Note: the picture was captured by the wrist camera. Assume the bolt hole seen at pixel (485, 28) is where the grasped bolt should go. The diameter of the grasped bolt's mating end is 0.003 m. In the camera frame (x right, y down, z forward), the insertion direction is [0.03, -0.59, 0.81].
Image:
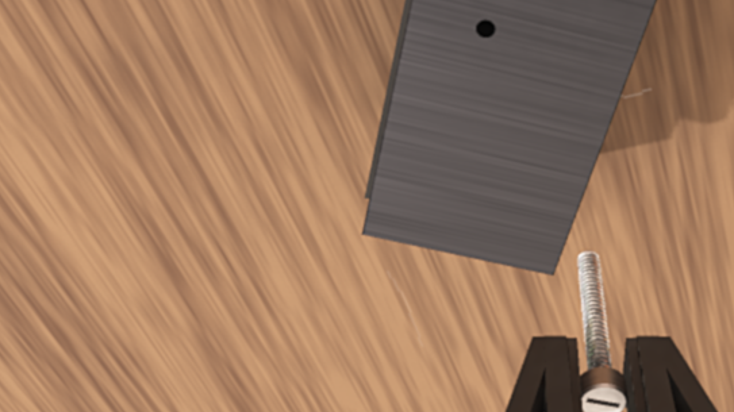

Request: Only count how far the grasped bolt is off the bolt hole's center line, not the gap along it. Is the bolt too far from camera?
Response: Yes
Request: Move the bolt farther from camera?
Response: No
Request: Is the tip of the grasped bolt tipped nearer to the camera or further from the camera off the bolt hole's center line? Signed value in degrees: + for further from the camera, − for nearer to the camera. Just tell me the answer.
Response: -0.5
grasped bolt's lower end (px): x=588, y=258
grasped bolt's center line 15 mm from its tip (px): x=596, y=337
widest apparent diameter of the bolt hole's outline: 20 px
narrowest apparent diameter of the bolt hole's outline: 18 px
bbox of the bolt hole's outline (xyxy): [475, 19, 495, 38]
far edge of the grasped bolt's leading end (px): x=587, y=266
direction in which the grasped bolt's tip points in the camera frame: [0.00, -0.60, 0.80]
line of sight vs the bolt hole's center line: 26.1°
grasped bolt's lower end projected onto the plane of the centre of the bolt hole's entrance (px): x=574, y=34
